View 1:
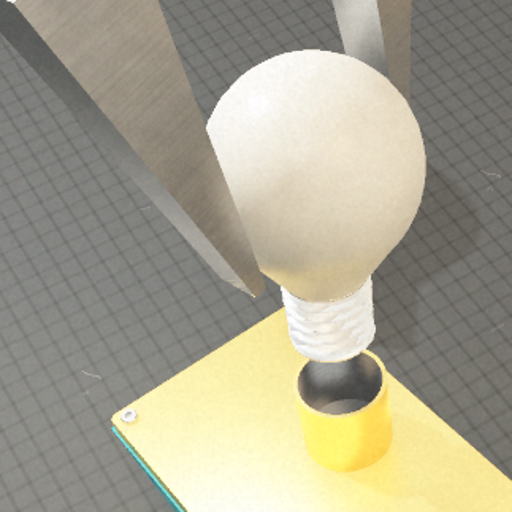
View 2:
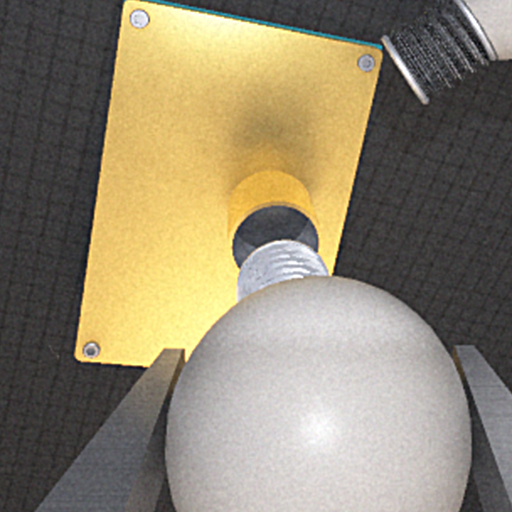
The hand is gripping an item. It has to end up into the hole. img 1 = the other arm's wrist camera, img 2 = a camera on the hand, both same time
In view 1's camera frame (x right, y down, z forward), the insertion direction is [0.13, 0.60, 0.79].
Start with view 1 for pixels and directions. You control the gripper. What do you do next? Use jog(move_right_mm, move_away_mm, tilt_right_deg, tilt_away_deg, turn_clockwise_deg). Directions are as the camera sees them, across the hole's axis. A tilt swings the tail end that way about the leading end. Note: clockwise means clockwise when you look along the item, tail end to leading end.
jog(0.0, 0.0, -1, -2, 0)
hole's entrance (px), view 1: (339, 380)
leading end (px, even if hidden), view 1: (332, 333)
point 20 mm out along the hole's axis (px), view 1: (333, 337)
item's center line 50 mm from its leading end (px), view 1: (316, 199)
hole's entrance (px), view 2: (276, 246)
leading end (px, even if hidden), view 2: (282, 280)
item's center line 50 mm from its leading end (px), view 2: (311, 396)
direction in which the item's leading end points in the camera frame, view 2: [-0.21, -0.26, 0.94]
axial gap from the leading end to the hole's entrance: 22.0 mm
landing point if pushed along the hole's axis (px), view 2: (276, 246)
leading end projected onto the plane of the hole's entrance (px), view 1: (339, 380)
